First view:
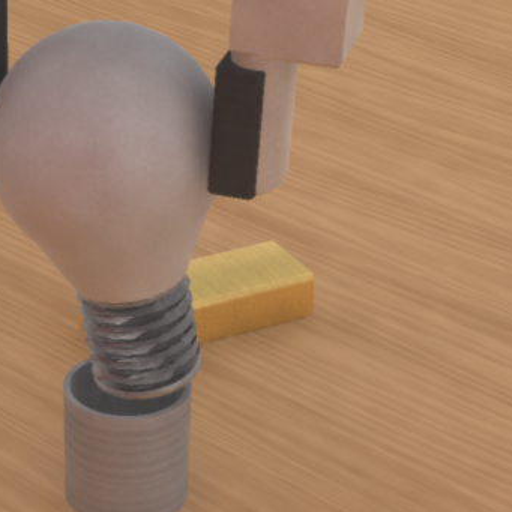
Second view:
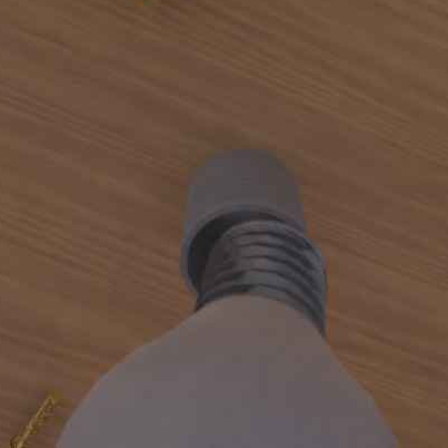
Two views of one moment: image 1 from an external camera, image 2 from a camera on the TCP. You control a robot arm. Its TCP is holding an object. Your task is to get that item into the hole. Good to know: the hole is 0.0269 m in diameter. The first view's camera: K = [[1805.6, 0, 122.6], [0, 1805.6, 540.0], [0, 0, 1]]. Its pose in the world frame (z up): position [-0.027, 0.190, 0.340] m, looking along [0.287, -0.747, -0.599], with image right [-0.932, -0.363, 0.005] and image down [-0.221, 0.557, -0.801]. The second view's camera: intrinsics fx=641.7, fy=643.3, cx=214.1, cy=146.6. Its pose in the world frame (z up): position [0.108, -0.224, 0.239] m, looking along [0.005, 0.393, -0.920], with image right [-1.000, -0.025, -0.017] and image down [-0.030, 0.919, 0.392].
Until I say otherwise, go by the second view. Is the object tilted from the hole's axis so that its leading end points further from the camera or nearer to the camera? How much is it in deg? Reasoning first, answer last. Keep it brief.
If it were straight, the object would be seen about 34° from end-on
It's seen about 37° from end-on
Its back end leans 37 - 34 = 3° further from the camera, so its leading end points nearer to the camera
Answer: Nearer, 3°
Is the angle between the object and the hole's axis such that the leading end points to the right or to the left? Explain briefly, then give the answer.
Leading end at [268, 266]
30 mm back along its center line: [251, 369]
If it were straight, that would be at [278, 363]
The difference has a component of 27.7 px to the left
At about 5.73 px/mm, that's 27.7 / 5.73 = 4.8 mm
Its back end leans asin(4.8 / 30) = 9° that way, so its leading end points to the right
Answer: Right
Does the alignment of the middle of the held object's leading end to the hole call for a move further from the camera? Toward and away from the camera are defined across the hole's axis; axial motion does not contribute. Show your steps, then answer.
The second view: leading end at [268, 266], hole at [246, 263]
The first view: leading end at [148, 371], hole at [127, 384]
Let g be the gap along the axis, d the offset away from the second view's camera, and s the offset to the right in the second view
s ≈ 4.6 mm
In the second view it looks 0.7 mm out along the axis: 0.55 g + 0.83 d - 0.02 s = 0.7
In the first view it looks 3.1 mm out along the axis: 0.85 g - 0.51 d - 0.13 s = 3.1
Solving: g = 3.5 mm, d = -1.4 mm
Answer: Yes
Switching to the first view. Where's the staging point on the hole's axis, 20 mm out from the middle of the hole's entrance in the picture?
[127, 309]
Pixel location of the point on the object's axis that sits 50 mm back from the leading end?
[112, 175]
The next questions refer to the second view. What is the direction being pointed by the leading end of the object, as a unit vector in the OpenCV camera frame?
[0.17, -0.44, 0.88]
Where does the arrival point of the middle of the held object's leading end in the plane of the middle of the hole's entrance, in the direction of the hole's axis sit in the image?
[267, 257]
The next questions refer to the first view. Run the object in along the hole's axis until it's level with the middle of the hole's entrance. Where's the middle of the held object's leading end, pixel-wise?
[147, 384]
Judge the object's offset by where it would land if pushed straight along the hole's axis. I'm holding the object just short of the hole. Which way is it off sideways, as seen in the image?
Right.
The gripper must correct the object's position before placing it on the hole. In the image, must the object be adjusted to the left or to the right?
To the left
